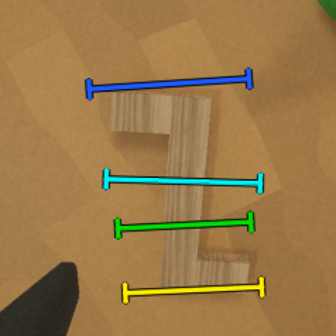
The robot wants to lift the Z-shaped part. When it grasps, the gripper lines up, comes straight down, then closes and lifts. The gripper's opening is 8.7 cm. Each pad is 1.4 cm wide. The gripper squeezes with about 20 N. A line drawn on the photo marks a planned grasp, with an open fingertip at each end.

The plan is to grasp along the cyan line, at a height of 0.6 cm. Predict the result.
It's held firmly, and lifts cleanly.
